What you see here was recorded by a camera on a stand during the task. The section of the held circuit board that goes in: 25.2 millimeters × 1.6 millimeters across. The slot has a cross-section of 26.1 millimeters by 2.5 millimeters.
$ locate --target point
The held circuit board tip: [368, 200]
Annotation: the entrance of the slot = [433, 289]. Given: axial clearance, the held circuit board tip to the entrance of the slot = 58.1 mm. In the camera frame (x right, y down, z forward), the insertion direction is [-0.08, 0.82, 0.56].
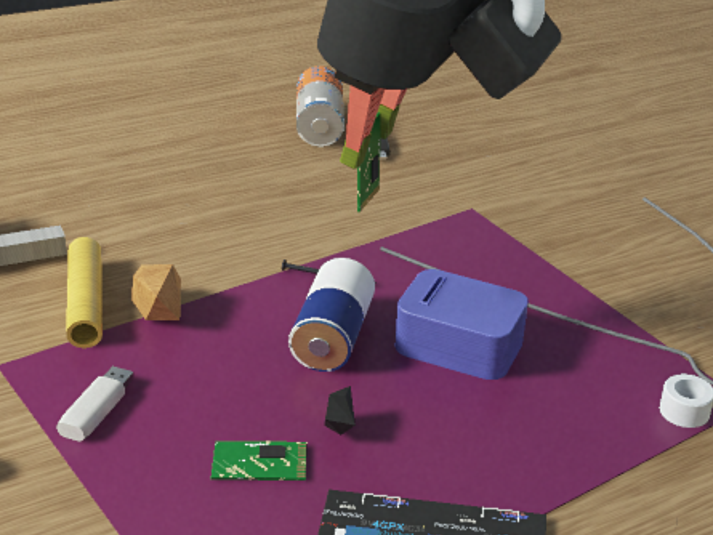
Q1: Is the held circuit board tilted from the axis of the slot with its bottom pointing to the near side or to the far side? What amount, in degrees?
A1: 0 degrees
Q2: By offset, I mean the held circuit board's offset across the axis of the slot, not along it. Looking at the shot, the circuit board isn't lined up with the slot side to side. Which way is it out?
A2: Left
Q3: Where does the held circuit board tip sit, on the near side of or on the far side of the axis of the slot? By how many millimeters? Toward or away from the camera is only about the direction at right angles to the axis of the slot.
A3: Near side, 10 mm
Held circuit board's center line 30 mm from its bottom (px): [368, 147]
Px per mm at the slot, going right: 1.9
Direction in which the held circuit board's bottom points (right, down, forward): [-0.04, 0.83, 0.56]
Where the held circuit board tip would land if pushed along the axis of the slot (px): [364, 295]
